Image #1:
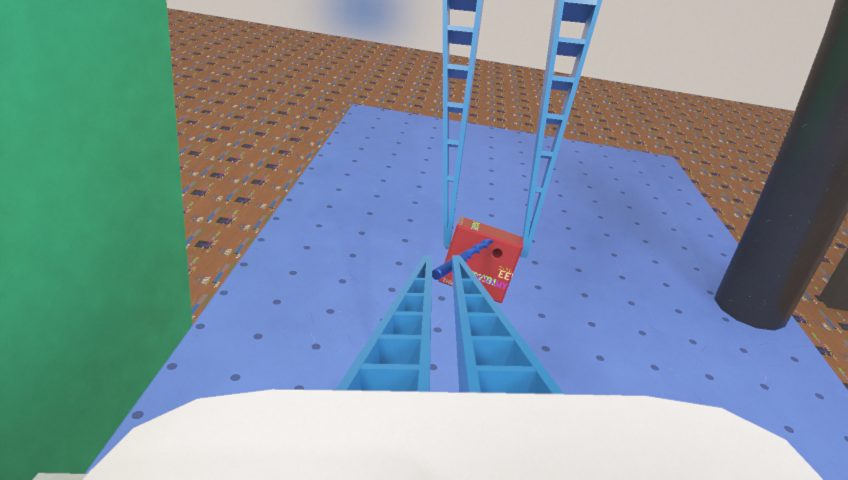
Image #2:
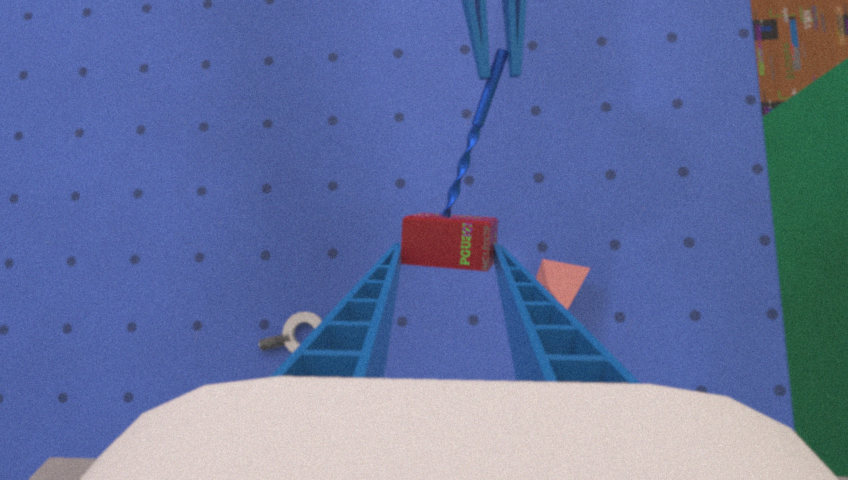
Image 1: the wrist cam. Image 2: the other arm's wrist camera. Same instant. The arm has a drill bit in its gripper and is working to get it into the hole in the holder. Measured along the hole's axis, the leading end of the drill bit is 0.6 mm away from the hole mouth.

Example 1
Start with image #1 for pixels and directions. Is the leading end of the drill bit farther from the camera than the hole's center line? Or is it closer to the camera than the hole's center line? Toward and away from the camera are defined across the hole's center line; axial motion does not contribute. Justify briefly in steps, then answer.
Image #1: leading end at (489, 241), hole at (497, 253)
Image #2: leading end at (445, 216), hole at (433, 216)
Let g be the gap along the axis, d the offset away from image #1's camera, and s the offset to the right in image #1
s ≈ -3.9 mm
In image #1 it looks -4.5 mm out along the axis: 0.29 g + 0.96 d + 0.03 s = -4.5
In image #2 it looks 0.3 mm out along the axis: 1.0 g + 0.06 d = 0.3
Solving: g = 0.6 mm, d = -4.7 mm
Answer: Closer
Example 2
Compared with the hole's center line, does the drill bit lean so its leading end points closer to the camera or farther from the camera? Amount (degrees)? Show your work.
Leading end at (489, 241)
50 mm back along its center line: (442, 271)
If it were straight, that would be at (482, 281)
The difference has a component of 2.3 px closer to the camera
At about 2.83 px/mm, that's 2.3 / 2.83 = 0.8 mm
Its rear end leans asin(0.8 / 50) = 1° that way, so its leading end points farther from the camera
Answer: Farther, 1 degree
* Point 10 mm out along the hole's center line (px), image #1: (496, 260)
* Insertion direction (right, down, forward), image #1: [0.16, -0.26, 0.95]
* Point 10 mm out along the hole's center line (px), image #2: (435, 186)
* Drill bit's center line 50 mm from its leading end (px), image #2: (497, 66)
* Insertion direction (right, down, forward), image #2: [-0.05, 0.99, 0.10]
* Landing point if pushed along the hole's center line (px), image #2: (445, 218)
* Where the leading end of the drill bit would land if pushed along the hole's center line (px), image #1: (489, 241)
